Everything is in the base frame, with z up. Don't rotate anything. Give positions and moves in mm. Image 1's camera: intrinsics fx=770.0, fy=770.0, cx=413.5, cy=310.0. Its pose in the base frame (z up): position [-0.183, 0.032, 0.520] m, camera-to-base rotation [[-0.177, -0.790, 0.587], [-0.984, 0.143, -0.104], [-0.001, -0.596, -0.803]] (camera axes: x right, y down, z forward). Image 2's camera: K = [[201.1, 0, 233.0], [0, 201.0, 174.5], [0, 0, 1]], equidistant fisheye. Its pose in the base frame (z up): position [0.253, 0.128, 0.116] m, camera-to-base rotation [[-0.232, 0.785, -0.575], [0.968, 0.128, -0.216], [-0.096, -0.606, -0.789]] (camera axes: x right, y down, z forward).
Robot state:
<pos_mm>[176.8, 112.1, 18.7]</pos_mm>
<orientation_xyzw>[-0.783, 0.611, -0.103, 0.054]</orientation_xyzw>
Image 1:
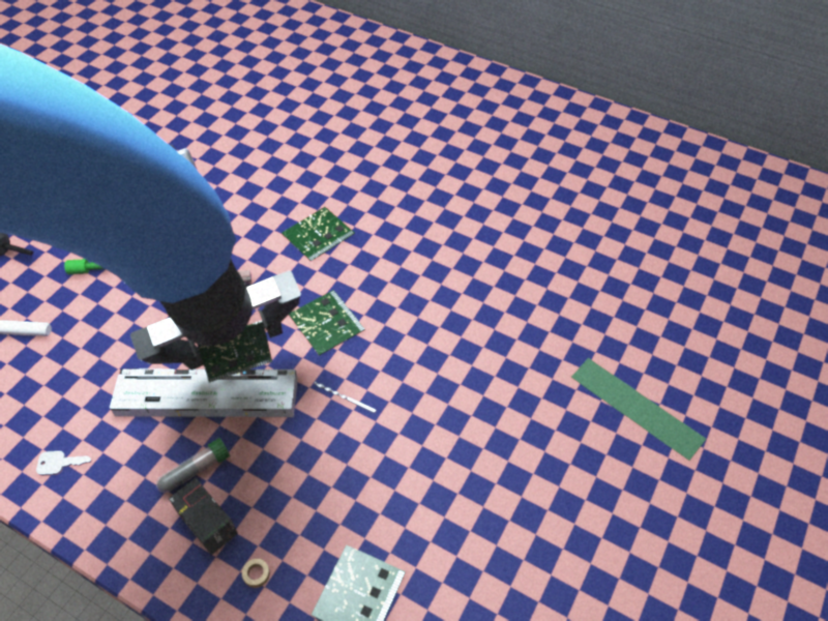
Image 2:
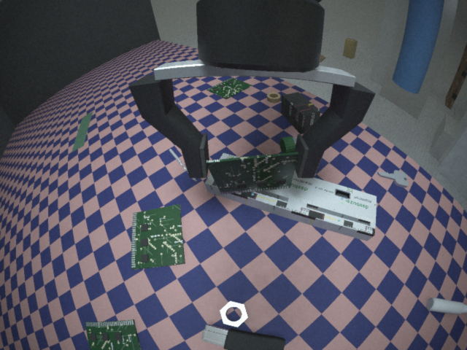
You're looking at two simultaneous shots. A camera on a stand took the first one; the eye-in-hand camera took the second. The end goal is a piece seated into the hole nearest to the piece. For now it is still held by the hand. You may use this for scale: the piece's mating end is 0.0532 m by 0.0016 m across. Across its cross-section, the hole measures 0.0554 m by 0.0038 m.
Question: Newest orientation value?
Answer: [-0.783, 0.611, -0.103, 0.054]
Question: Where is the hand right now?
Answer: [176.8, 112.1, 18.7]
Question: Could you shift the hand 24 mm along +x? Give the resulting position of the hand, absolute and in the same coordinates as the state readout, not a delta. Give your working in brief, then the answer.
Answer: Now at [176.8, 112.1, 18.7]
Move by [24.0, 0.0, 0.0]
x: 176.8 + 24.0 = 200.8
y: 112.1 + 0.0 = 112.1
z: 18.7 + 0.0 = 18.7
So: [200.8, 112.1, 18.7]
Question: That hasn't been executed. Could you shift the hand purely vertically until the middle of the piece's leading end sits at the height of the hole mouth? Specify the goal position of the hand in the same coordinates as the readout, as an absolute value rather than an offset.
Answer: [176.8, 112.1, 14.2]
